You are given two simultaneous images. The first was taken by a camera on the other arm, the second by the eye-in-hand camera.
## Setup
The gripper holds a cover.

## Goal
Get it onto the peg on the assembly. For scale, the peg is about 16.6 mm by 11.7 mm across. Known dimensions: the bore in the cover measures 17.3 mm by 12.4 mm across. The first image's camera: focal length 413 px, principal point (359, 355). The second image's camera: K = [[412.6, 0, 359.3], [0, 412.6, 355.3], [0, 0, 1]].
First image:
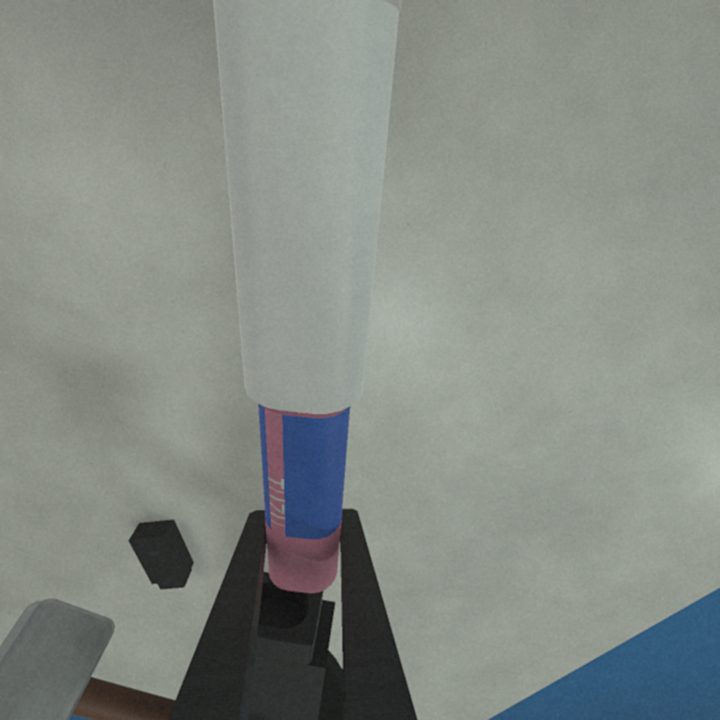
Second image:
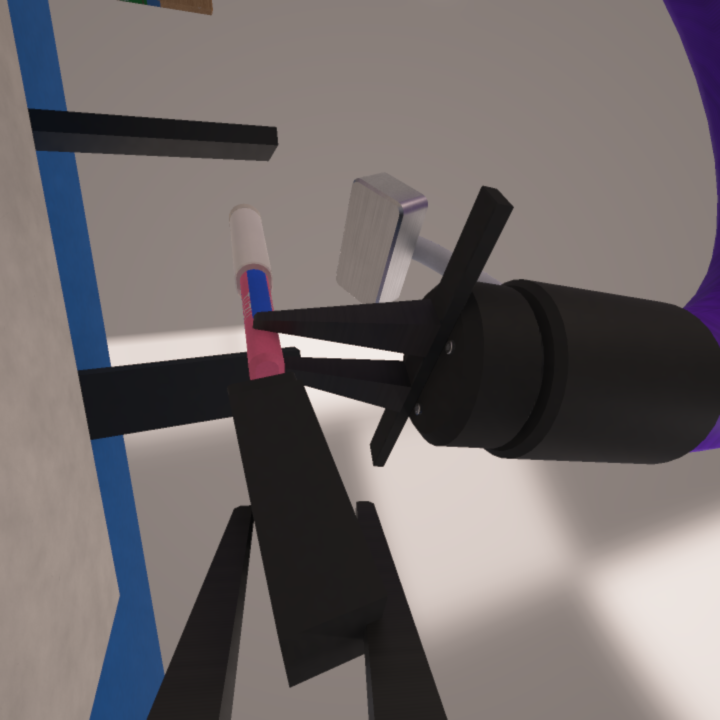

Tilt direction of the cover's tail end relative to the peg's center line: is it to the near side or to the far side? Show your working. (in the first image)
Leading end at (277, 604)
50 mm back along its center line: (270, 705)
If it were straight, that would be at (281, 687)
The difference has a component of 16.9 px to the near side
At about 3.66 px/mm, that's 16.9 / 3.66 = 4.6 mm
Its tail end leans asin(4.6 / 50) = 5° that way, so its leading end points to the far side
So: Near side
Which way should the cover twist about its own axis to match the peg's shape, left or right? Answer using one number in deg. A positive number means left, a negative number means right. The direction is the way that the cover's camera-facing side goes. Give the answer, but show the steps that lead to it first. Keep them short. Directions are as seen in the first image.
Across its leading end, its midline runs from (236, 597) to (319, 611)
Matched to the peg, that would run from (235, 598) to (319, 610)
So it's rolled about 2° left
So: -2
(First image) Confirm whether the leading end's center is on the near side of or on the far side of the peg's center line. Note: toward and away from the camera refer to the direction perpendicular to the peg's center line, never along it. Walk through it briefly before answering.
The first image: leading end at (277, 604), peg at (303, 572)
The second image: leading end at (265, 405), peg at (267, 374)
Let g be the gap along the axis, d the offset away from the first image's camera, and s the offset to the right in the first image
s ≈ -6.7 mm
In the first image it looks 7.3 mm out along the axis: 0.53 g - 0.85 d - 0.05 s = 7.3
In the second image it looks -2.0 mm across the axis (right is positive): -0.96 d - 0.28 s = -2.0
Solving: g = 19.6 mm, d = 4.0 mm
So: Far side
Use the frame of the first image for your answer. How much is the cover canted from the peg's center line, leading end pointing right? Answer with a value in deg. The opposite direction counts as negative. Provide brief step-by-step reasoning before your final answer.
Leading end at (277, 604)
50 mm back along its center line: (270, 705)
If it were straight, that would be at (281, 687)
The difference has a component of 10.8 px left
At about 3.14 px/mm, that's 10.8 / 3.14 = 3.4 mm
Its tail end leans asin(3.4 / 50) = 4° that way, so its leading end points right
So: 4
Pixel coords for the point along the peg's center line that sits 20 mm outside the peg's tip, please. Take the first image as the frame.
(303, 616)
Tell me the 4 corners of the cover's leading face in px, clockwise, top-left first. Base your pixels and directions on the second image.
(226, 384), (294, 370), (297, 424), (238, 439)
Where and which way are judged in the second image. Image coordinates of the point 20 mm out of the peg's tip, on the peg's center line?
(274, 421)
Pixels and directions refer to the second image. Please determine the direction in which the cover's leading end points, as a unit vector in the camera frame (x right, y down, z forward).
[-0.36, -0.63, 0.69]
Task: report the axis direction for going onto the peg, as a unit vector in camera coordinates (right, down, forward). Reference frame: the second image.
[-0.26, -0.67, 0.69]
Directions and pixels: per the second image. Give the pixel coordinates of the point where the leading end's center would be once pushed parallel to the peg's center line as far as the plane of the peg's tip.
(259, 359)
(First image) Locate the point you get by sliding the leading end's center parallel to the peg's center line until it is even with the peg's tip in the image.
(275, 560)
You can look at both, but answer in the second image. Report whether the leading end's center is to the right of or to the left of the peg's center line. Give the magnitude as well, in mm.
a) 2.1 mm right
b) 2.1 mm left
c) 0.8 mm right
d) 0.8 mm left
b
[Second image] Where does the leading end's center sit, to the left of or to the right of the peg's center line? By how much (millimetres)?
2.1 mm left
